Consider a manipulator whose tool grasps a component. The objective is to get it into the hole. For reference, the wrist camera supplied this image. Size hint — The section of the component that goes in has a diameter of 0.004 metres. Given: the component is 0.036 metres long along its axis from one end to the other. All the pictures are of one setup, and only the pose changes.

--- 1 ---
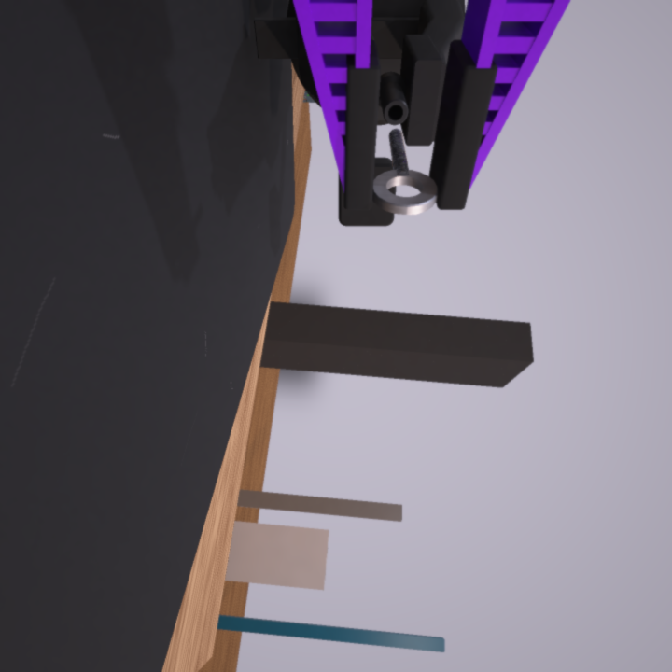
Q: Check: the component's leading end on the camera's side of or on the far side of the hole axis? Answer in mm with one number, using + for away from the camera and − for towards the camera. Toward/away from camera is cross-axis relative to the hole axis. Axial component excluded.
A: 0
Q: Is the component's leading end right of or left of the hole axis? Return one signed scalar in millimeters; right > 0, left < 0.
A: -2
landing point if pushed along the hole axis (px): [391, 115]
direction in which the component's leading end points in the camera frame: [0.01, -0.77, 0.64]

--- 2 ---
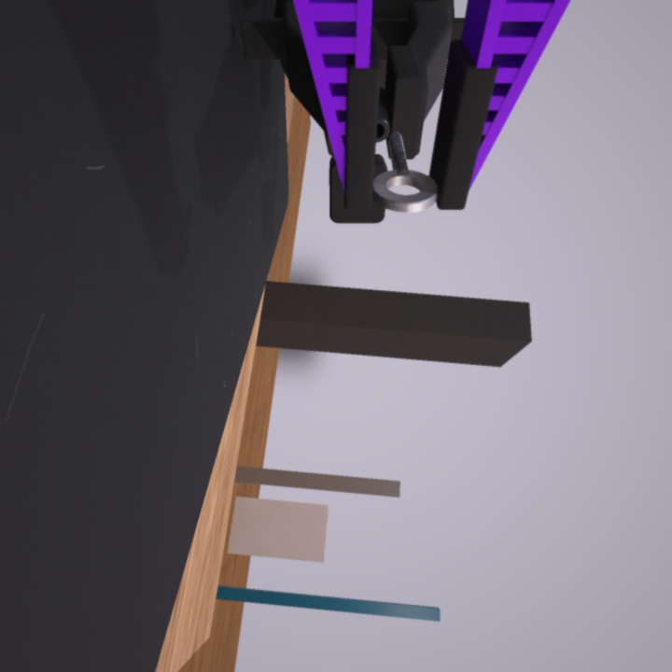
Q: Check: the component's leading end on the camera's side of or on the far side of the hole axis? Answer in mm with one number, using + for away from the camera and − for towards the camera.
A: -2
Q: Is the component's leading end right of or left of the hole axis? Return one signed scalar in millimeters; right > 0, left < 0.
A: +5
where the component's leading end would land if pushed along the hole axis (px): [391, 119]
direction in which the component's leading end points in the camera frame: [0.01, -0.74, 0.67]

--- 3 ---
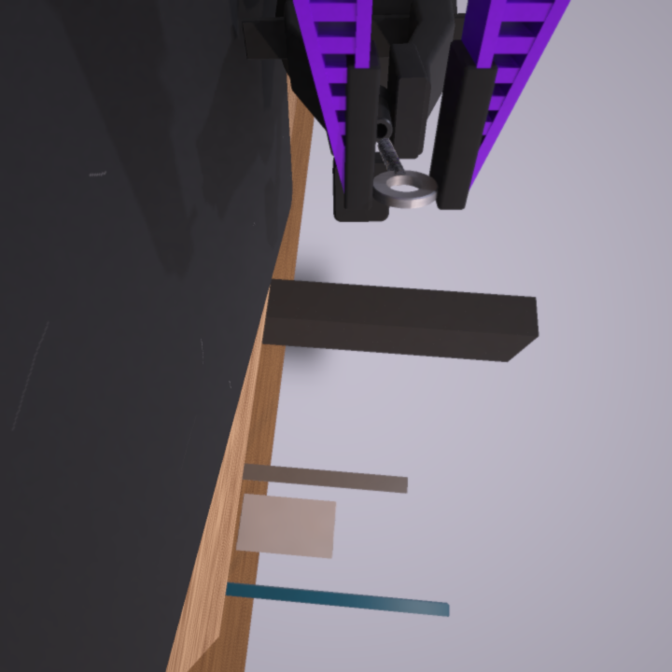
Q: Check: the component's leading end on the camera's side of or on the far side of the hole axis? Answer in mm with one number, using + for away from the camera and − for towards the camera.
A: -1
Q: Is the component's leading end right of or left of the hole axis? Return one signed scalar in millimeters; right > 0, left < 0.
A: +1
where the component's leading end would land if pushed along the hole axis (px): [381, 127]
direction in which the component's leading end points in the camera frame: [-0.10, -0.68, 0.72]

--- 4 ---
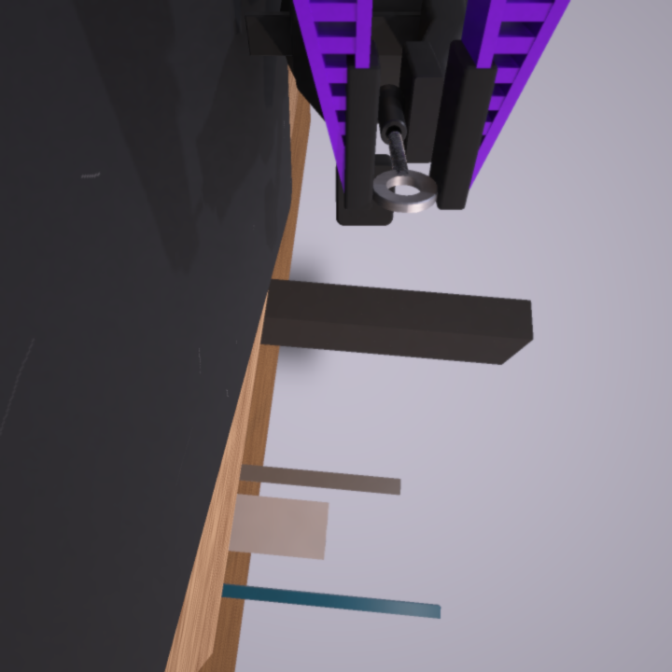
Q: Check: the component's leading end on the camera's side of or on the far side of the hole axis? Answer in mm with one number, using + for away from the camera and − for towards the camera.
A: 0
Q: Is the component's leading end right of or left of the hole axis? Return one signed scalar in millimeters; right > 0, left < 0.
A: 0
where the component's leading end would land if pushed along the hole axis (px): [393, 133]
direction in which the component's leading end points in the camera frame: [0.00, -0.75, 0.67]

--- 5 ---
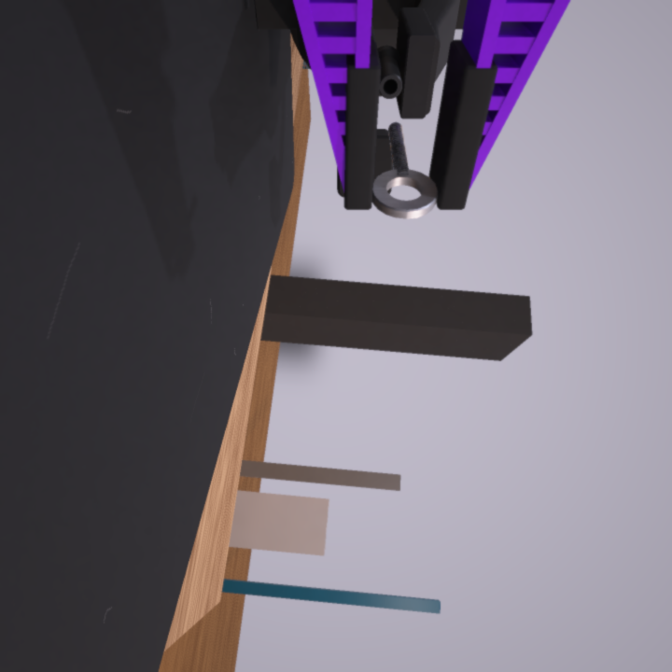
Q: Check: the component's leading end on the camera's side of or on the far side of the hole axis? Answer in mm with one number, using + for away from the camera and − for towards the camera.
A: 0
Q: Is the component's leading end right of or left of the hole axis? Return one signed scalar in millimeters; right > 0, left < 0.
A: -1
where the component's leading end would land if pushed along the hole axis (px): [387, 88]
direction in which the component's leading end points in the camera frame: [0.00, -0.82, 0.57]

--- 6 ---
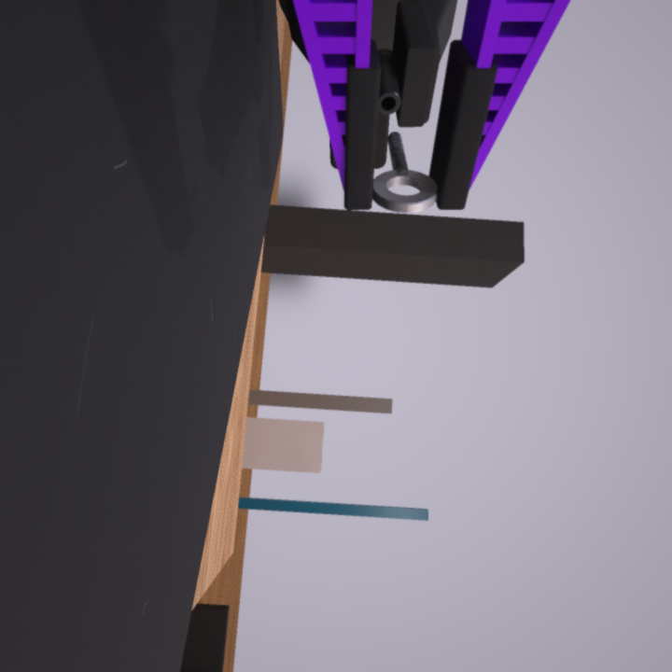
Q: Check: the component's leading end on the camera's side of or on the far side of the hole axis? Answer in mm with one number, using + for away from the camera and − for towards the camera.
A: -1
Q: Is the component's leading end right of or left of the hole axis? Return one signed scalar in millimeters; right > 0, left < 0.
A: 0
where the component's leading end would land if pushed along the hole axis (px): [388, 99]
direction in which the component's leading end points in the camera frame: [0.00, -0.75, 0.67]

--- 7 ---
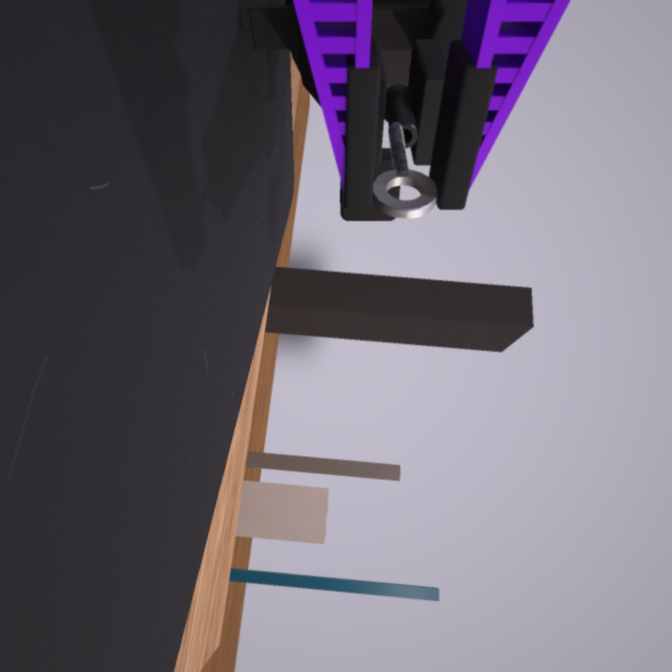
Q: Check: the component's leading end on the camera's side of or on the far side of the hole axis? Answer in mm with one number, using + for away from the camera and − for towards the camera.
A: -3
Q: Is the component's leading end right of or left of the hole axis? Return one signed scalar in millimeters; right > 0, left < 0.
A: -2
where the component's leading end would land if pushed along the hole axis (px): [394, 128]
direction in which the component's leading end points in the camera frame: [-0.01, -0.82, 0.57]
